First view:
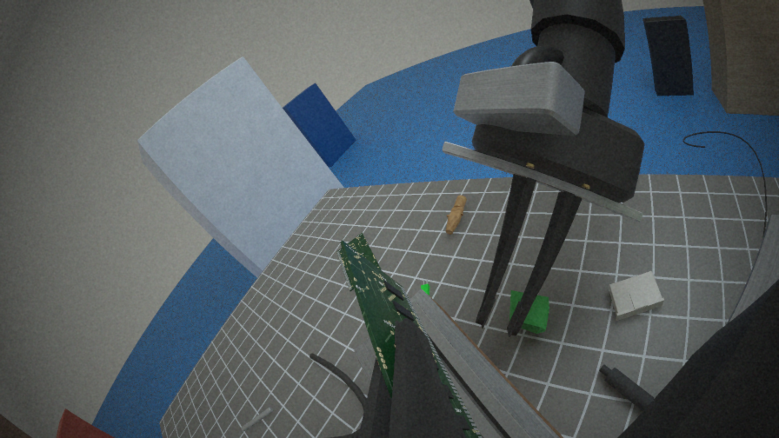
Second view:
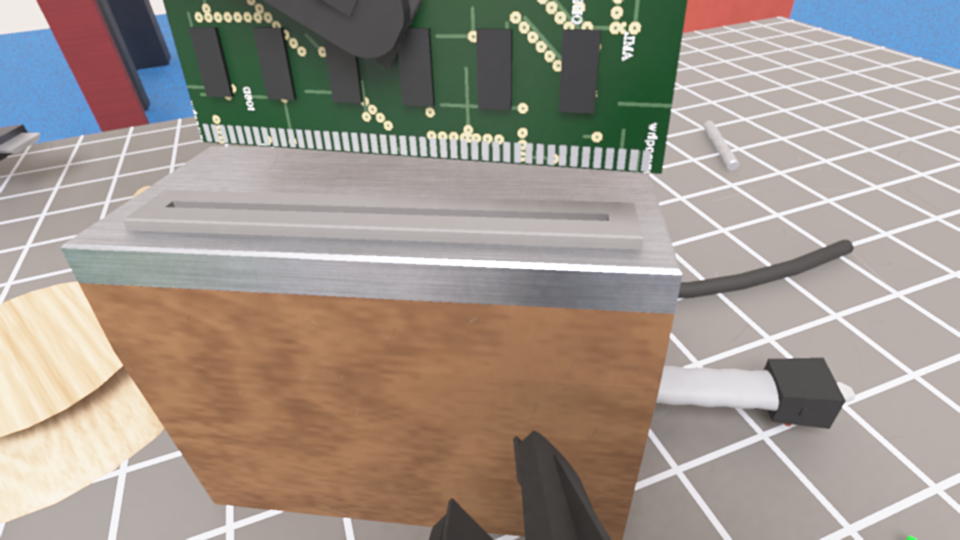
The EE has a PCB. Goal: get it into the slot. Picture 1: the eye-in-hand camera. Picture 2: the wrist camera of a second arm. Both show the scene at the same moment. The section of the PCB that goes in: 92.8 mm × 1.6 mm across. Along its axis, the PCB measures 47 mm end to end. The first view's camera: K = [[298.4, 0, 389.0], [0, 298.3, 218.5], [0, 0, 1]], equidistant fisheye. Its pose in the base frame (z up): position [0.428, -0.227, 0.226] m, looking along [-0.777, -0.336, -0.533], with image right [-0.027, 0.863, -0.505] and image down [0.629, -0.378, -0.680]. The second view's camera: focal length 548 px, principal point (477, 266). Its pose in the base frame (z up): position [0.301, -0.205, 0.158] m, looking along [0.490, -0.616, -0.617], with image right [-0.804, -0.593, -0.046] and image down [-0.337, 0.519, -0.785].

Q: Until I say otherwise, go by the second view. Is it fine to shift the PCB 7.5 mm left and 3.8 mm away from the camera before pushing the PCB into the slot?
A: Not yet. Swing the PCB's tail end 3 degrees towards the camera, pivoting on its leading end. Turn it 8 degrees counterclockwise, as seen from its tail end. Then make that move, and push it straight in.

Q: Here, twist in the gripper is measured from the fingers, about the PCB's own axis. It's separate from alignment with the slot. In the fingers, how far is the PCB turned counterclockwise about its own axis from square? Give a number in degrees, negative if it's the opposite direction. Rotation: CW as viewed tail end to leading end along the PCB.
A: -5

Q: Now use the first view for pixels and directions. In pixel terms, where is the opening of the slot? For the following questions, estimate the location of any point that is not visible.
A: (455, 374)

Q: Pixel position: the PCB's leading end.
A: (435, 353)

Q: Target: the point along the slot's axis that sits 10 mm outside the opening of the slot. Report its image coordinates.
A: (445, 369)

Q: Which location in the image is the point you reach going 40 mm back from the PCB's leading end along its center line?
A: (377, 322)

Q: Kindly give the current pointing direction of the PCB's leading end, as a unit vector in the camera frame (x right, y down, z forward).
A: [0.61, 0.58, 0.54]

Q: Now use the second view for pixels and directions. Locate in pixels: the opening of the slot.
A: (376, 210)

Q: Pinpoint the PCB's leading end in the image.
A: (408, 155)

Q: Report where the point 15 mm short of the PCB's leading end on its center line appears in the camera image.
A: (400, 73)

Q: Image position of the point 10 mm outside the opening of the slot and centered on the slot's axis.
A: (370, 165)

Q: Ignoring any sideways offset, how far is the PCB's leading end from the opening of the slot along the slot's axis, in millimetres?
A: 12.7 mm

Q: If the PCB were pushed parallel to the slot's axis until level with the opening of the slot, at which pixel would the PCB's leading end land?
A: (414, 214)

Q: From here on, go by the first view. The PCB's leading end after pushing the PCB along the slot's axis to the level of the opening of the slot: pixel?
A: (447, 360)

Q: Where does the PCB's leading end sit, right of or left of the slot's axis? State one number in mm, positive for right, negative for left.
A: -2.8

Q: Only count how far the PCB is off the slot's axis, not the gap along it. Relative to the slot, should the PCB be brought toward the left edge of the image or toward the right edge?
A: It should be brought toward the right edge.

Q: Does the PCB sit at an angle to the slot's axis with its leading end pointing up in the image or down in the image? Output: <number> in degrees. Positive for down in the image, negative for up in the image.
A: -1

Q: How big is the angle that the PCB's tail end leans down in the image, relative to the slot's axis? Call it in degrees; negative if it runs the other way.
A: 1
